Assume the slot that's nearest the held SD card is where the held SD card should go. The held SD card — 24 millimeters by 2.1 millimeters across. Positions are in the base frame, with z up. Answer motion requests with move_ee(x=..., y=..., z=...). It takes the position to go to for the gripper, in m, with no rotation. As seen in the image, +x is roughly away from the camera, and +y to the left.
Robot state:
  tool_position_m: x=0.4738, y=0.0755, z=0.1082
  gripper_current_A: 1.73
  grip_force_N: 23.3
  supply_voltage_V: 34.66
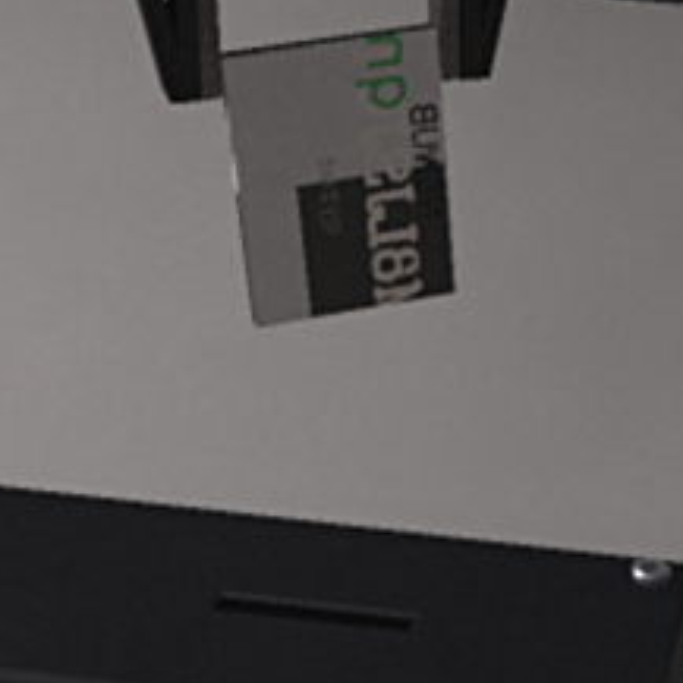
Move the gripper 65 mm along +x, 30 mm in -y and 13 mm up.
move_ee(x=0.5388, y=0.0455, z=0.1212)
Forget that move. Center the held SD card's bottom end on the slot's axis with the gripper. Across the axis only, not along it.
move_ee(x=0.4751, y=0.0823, z=0.1082)
